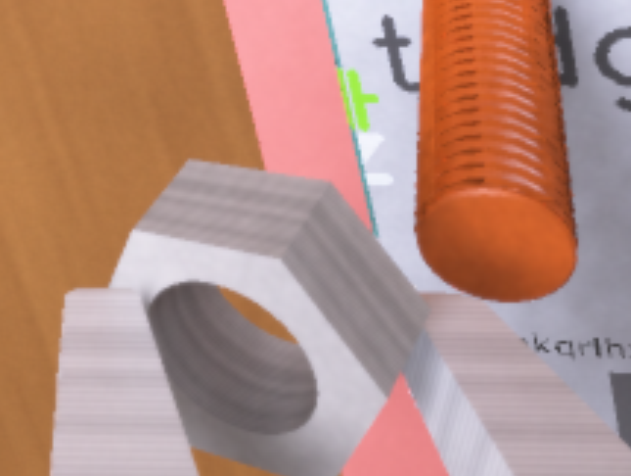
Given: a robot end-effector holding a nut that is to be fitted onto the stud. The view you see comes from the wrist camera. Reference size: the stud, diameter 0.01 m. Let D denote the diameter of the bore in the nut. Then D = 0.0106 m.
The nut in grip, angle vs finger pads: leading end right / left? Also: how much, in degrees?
38° right

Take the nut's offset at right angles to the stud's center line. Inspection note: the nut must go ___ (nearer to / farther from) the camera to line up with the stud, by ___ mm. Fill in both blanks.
Farther from, 2.8 mm

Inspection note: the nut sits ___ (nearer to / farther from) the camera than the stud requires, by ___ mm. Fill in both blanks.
Nearer to, 2.8 mm

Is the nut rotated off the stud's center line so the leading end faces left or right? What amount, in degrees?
15° right

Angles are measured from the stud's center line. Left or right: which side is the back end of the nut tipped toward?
Left
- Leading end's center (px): (281, 275)
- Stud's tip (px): (494, 249)
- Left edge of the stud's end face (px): (416, 235)
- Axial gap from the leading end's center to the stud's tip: 9.3 mm
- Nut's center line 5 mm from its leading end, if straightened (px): (273, 331)
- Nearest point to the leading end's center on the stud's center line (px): (499, 351)
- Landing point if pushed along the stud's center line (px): (295, 183)
